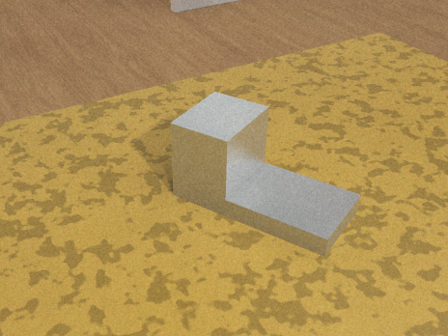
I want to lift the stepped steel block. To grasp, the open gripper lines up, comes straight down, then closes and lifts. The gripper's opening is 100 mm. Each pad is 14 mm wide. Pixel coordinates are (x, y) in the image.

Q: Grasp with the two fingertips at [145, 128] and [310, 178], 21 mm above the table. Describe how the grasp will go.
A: It's held firmly, and lifts cleanly.
